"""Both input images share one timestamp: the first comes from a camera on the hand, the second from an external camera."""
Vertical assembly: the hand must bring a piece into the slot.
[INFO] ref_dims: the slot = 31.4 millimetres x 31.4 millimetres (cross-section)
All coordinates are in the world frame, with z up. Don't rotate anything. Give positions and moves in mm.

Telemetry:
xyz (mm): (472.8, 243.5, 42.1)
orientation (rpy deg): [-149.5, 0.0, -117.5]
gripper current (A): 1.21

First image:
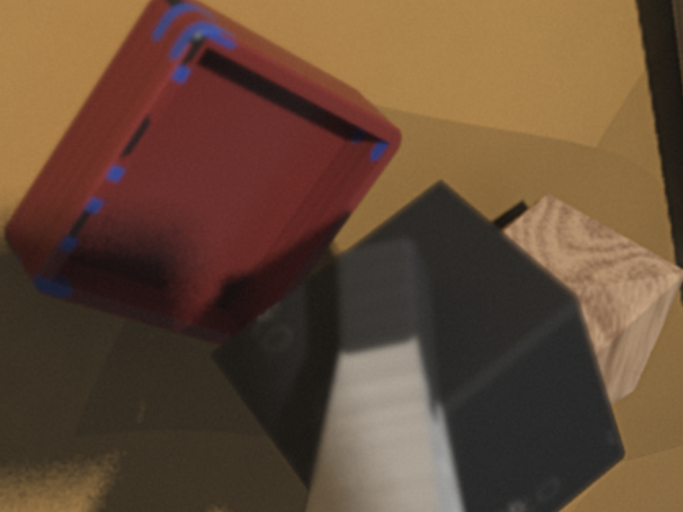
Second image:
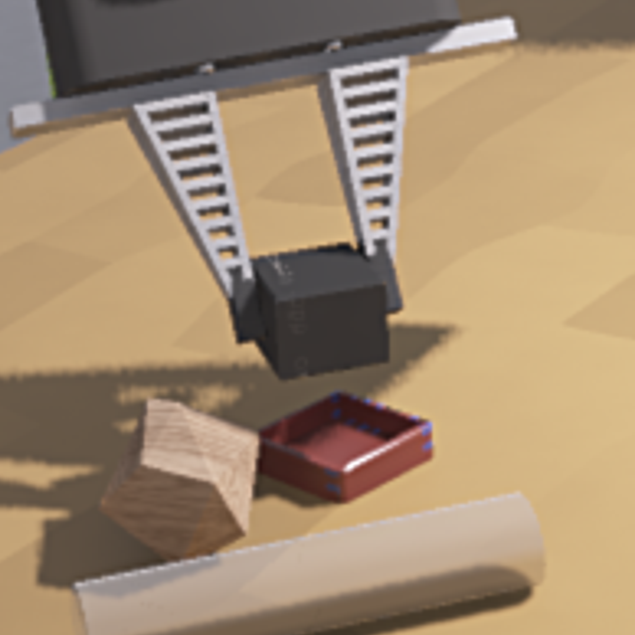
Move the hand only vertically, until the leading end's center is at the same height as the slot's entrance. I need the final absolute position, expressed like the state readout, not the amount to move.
(472.8, 243.5, 17.9)
